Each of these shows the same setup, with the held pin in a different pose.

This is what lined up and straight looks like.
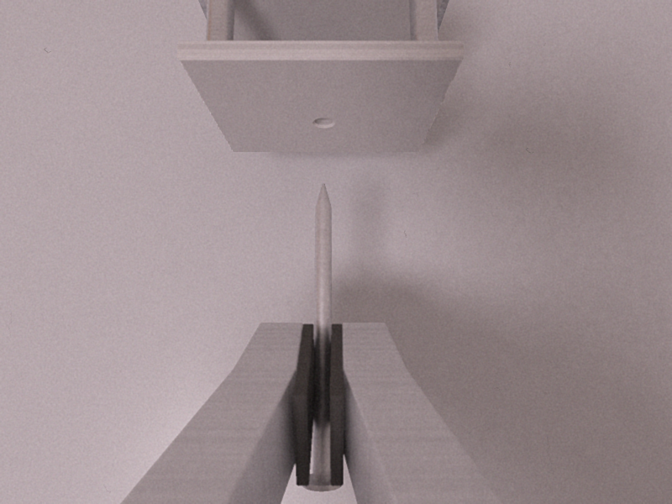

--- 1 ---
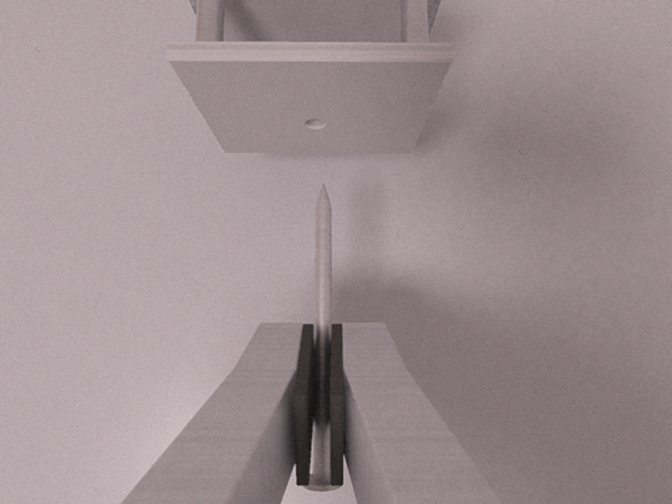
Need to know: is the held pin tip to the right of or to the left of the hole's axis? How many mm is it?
1.9 mm right
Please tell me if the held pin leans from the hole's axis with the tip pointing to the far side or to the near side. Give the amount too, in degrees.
0.0°
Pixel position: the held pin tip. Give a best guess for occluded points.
x=323, y=183

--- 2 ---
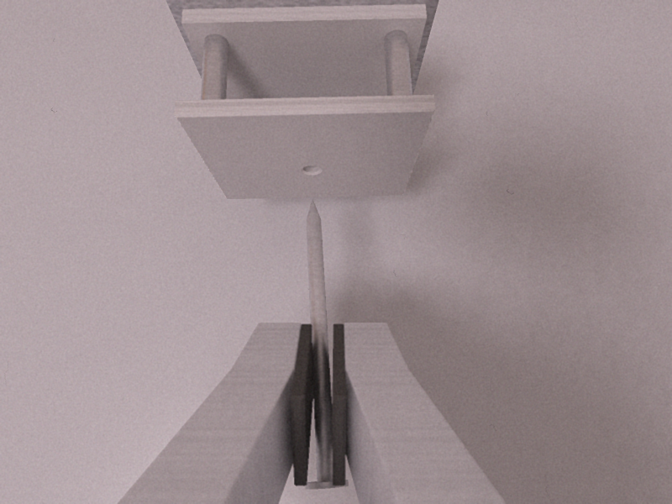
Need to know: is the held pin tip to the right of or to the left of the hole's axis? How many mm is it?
0.2 mm right
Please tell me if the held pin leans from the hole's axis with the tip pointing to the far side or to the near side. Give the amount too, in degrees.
9.9° to the far side
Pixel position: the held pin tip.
x=312, y=201

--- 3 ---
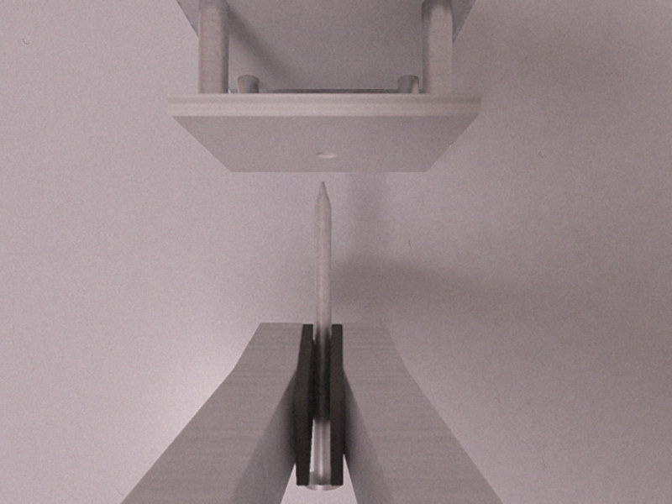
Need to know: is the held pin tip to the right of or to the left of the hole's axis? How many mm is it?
0.9 mm left
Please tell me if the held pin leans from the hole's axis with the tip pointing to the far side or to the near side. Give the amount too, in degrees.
4.7° to the far side
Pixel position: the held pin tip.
x=322, y=181

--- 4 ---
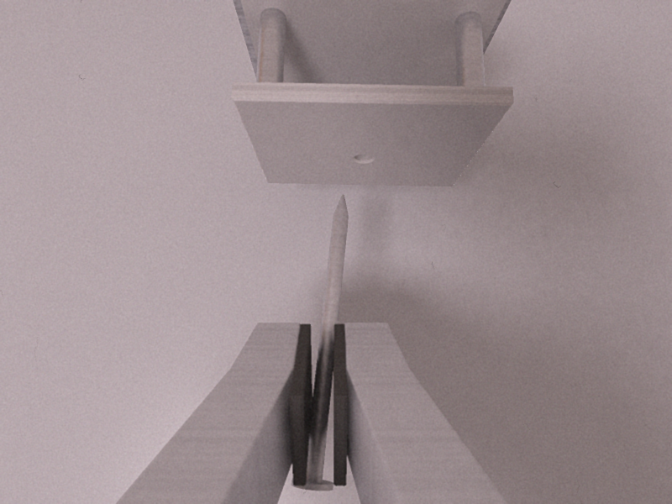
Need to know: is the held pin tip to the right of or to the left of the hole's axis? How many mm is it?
4.6 mm left
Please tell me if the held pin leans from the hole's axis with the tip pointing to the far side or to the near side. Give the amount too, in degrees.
8.6° to the far side
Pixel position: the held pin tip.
x=343, y=195

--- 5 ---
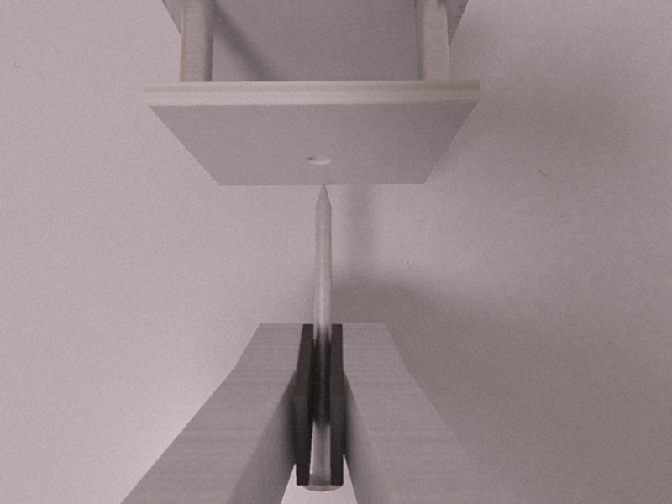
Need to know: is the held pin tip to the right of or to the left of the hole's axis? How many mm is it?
1.0 mm right
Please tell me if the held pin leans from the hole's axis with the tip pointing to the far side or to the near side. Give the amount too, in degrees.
1.6° to the far side
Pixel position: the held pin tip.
x=323, y=183

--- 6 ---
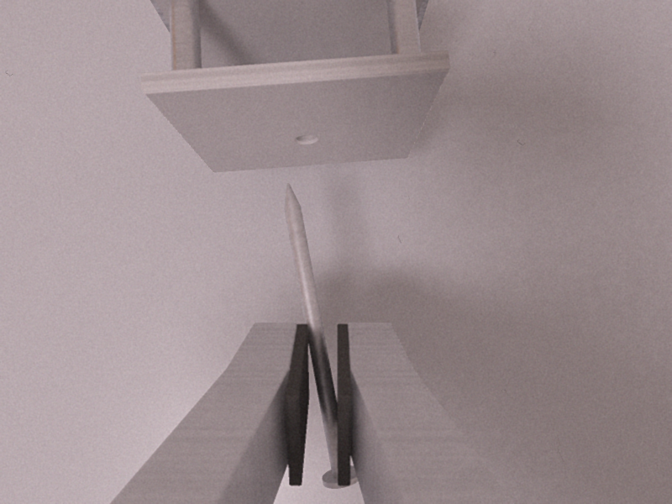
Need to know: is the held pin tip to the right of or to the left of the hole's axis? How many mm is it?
4.4 mm left
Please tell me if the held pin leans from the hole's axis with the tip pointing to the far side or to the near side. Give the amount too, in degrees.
2.5° to the near side
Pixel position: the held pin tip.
x=287, y=183

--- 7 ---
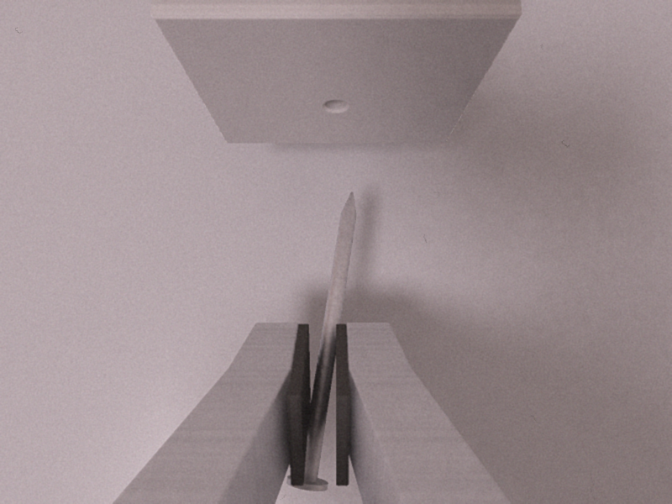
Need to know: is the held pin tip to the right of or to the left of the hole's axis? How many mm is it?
3.3 mm right
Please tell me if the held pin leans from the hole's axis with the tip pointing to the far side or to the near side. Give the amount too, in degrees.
7.3° to the far side
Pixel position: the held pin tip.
x=352, y=192
